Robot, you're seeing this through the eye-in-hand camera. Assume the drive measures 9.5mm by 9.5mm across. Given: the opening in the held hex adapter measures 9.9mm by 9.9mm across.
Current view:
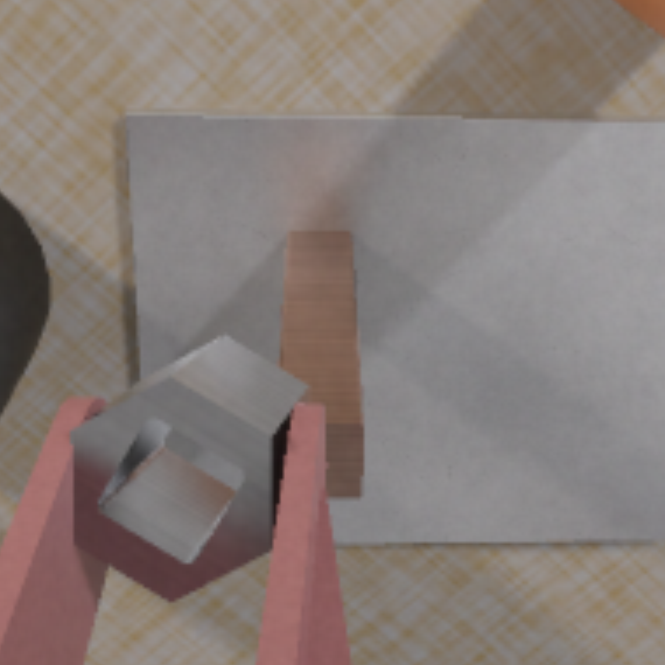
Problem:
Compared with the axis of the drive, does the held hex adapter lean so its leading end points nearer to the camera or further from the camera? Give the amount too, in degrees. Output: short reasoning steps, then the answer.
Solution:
Leading end at [225, 430]
20 mm back along its center line: [177, 483]
If it were straight, that would be at [210, 542]
The difference has a component of 51.5 px nearer to the camera
At about 9.51 px/mm, that's 51.5 / 9.51 = 5.4 mm
Its back end leans asin(5.4 / 20) = 16° that way, so its leading end points further from the camera
Answer: 16° further
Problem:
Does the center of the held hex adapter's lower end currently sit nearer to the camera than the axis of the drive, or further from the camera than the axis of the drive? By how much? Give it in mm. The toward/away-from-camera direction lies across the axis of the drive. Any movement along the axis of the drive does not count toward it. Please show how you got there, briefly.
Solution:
Leading end at [225, 430], drive at [319, 461]
Gap along the axis ≈ 2.9 mm
Pushed straight on, it lands at [226, 416]
Its miss has a component of 40.4 px nearer to the camera
Scale that way ≈ 8.15 px/mm
Offset = 40.4 / 8.15 = 5.0 mm
Answer: 5.0 mm nearer
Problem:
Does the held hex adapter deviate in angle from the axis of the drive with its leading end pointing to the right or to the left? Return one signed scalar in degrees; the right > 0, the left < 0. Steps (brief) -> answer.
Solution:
Leading end at [225, 430]
20 mm back along its center line: [177, 483]
If it were straight, that would be at [210, 542]
The difference has a component of 35.4 px to the left
At about 11.36 px/mm, that's 35.4 / 11.36 = 3.1 mm
Its back end leans asin(3.1 / 20) = 9° that way, so its leading end points to the right
Answer: 9
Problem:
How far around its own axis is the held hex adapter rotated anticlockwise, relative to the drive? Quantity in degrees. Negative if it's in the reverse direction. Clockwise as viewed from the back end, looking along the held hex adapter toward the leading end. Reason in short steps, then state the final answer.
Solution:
Across its leading end, its midline runs from [146, 382] to [303, 477]
Matched to the drive, that would run from [135, 426] to [315, 434]
So it's rolled about 29° clockwise
Answer: -29
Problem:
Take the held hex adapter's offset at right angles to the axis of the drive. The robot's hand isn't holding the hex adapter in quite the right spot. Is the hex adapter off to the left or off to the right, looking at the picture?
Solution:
It's off to the left.
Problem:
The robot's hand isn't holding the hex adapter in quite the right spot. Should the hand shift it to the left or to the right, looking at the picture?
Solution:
It should shift it to the right.
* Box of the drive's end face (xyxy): [274, 423, 364, 499]
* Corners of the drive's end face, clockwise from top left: [274, 423], [364, 423], [362, 498], [275, 499]
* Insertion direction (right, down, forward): [-0.07, -0.40, 0.91]
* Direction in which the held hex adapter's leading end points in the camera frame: [0.06, -0.12, 0.99]
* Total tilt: 18°
